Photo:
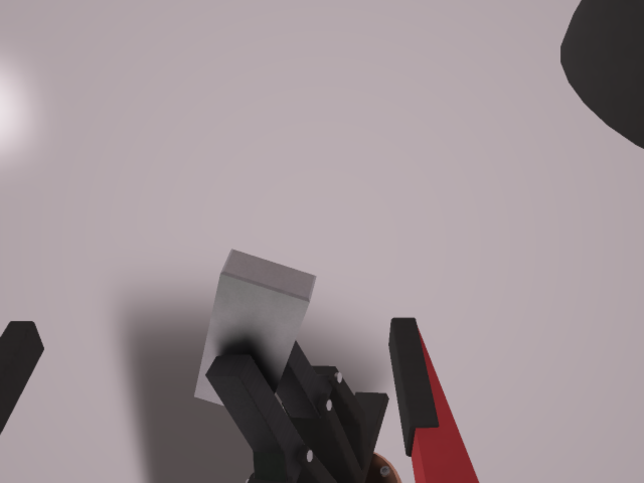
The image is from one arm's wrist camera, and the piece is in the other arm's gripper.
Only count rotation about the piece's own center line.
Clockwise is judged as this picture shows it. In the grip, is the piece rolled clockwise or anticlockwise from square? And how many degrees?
8 degrees anticlockwise

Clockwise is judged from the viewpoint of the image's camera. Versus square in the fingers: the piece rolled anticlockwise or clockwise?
Anticlockwise

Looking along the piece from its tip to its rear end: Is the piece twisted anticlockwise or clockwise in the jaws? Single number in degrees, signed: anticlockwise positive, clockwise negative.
8

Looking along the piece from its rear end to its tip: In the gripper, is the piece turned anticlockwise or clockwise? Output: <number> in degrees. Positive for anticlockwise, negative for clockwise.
-8
